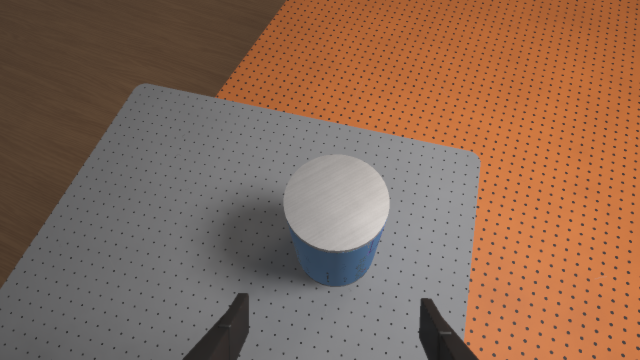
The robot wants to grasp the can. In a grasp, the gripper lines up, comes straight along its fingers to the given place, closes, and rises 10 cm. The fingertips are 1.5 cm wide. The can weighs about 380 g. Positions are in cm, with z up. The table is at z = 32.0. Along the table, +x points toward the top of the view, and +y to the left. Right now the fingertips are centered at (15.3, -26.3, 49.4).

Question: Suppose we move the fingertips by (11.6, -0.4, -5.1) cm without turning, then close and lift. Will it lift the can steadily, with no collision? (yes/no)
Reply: no

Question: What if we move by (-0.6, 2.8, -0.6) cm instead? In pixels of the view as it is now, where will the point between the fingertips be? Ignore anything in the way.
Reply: (270, 330)

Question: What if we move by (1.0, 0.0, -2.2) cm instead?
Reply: (333, 301)

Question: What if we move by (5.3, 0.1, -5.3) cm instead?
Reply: (330, 238)

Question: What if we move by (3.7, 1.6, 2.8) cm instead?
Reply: (294, 212)

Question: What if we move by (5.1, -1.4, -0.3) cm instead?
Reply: (359, 209)

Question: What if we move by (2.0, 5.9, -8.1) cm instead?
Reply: (242, 302)

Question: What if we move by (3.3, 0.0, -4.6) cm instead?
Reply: (332, 267)
